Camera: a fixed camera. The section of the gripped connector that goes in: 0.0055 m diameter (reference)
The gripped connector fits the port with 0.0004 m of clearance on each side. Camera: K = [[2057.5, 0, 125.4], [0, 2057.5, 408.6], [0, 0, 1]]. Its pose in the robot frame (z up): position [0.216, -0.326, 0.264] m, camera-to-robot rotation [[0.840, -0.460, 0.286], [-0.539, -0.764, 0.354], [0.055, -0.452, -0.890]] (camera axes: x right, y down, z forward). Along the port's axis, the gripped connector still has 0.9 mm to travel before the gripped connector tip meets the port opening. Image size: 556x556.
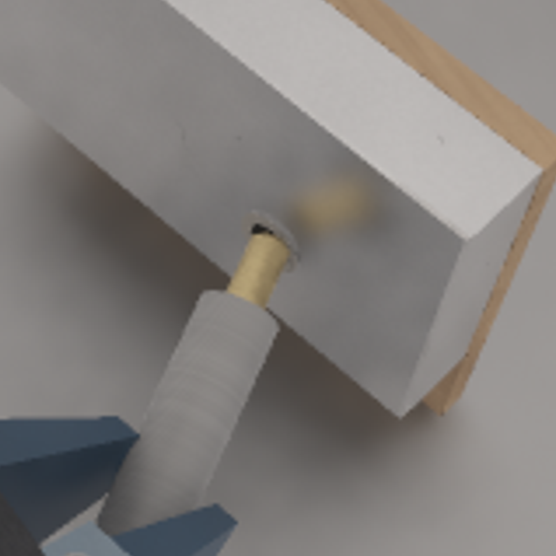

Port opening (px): (268, 243)
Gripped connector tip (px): (272, 240)
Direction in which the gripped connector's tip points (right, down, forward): [0.41, -0.86, 0.29]
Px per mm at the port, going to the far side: 3.5
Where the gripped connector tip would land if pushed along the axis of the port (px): (277, 237)

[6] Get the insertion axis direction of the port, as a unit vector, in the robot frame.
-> [0.97, 0.23, 0.00]

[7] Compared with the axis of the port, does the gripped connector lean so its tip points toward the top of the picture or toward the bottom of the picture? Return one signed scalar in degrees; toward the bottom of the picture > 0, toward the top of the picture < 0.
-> -21

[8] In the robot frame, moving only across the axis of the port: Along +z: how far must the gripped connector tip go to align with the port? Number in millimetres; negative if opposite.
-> -2.8

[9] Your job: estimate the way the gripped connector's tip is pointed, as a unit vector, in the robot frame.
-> [0.83, 0.54, 0.15]

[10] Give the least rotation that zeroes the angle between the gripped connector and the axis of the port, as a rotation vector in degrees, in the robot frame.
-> [-2, 9, -20]

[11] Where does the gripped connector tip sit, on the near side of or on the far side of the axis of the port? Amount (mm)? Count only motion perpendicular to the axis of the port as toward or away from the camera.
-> Near side, 2.9 mm
